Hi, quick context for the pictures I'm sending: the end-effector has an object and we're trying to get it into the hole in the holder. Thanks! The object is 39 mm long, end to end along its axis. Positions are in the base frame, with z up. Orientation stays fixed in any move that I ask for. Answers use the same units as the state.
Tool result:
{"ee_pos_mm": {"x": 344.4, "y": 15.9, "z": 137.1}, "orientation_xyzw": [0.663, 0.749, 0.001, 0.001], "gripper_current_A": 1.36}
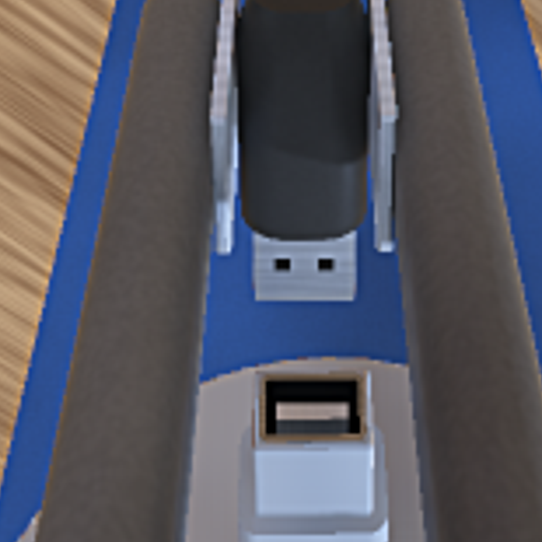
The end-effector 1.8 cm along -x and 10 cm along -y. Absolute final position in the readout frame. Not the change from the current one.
{"x": 326.4, "y": -84.1, "z": 137.1}
